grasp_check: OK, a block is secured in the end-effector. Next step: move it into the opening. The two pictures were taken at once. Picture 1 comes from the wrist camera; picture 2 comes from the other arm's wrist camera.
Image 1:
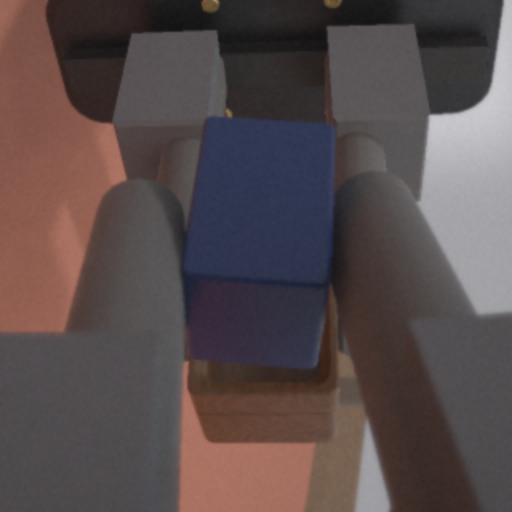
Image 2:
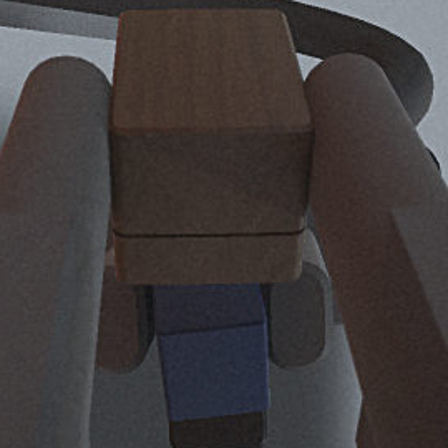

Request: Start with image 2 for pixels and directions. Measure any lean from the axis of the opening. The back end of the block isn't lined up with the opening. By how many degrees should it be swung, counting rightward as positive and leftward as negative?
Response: -5°
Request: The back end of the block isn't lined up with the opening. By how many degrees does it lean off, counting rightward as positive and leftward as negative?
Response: +5°
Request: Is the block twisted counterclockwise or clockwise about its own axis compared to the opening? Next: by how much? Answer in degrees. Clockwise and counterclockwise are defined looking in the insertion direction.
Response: clockwise, 3°
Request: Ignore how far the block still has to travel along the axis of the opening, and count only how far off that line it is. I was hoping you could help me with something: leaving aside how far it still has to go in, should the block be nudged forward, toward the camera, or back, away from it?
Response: forward
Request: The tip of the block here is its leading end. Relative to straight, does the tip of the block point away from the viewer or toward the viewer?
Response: away
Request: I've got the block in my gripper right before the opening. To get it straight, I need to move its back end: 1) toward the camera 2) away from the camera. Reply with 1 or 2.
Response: 2
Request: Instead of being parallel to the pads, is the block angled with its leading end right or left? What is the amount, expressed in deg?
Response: 0°
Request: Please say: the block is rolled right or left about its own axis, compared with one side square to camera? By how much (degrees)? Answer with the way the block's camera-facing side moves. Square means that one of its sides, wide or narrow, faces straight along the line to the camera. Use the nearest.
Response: right, 2°
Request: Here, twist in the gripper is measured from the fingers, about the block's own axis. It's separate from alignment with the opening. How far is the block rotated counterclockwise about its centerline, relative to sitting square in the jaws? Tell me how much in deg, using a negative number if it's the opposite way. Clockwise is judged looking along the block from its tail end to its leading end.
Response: -8
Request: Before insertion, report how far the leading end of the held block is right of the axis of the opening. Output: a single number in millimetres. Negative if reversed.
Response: +0.3
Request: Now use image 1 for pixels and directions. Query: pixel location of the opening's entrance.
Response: [264, 305]
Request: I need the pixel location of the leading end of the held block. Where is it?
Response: [259, 286]
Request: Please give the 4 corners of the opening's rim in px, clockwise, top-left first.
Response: [213, 239], [317, 237], [320, 377], [205, 378]
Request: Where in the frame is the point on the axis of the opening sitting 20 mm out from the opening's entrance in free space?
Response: [257, 252]
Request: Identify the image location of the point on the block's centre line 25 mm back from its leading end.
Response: [262, 194]
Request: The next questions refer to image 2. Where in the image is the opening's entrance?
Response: [204, 208]
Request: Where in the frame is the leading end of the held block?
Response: [203, 276]
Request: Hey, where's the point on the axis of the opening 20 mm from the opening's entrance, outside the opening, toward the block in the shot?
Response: [202, 293]
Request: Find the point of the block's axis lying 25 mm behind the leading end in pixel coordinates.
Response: [211, 364]
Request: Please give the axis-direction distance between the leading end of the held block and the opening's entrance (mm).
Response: 24.3 mm
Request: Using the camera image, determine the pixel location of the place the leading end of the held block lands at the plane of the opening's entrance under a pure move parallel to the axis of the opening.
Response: [206, 176]
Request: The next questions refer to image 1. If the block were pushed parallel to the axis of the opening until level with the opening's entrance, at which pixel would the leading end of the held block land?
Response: [267, 348]
